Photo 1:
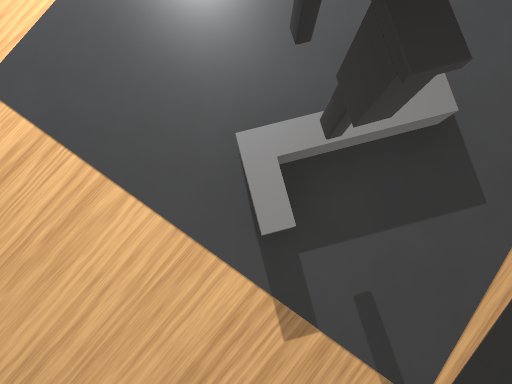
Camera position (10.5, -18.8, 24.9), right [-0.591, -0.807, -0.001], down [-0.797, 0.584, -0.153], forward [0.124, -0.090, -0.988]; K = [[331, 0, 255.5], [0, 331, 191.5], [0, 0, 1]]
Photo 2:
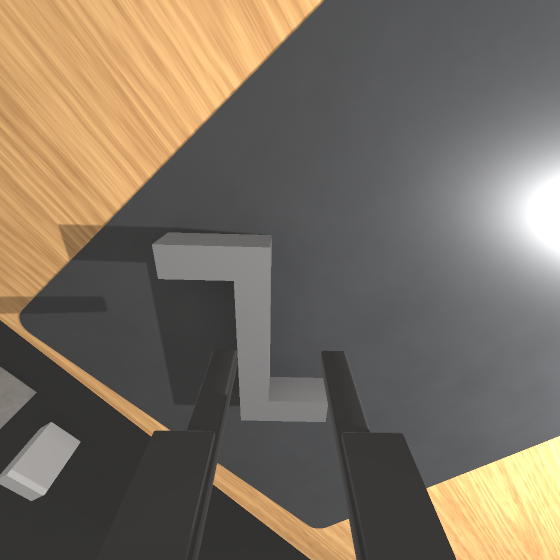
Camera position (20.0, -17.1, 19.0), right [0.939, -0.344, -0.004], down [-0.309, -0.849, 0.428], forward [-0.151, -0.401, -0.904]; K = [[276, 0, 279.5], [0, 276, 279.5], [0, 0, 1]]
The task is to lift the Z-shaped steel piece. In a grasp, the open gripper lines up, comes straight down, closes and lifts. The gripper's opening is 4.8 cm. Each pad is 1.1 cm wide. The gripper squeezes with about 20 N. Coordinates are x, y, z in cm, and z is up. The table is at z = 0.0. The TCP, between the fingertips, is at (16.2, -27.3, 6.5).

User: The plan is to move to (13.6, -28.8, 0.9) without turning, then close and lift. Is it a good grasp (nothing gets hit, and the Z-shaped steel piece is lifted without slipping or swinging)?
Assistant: Yes

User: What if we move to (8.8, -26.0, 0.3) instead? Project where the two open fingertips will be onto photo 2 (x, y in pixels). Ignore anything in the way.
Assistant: (157, 317) and (217, 317)

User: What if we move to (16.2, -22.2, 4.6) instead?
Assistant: (205, 267) and (290, 268)

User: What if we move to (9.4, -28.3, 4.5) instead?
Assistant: (157, 373) and (226, 374)

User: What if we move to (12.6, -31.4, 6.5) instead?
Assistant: (213, 417) and (286, 418)

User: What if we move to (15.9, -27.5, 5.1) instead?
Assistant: (237, 344) and (313, 345)

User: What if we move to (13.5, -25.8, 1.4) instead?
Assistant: (205, 304) and (270, 305)

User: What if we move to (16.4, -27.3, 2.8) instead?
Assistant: (248, 318) and (316, 319)

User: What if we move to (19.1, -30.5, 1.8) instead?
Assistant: (298, 334) and (361, 335)
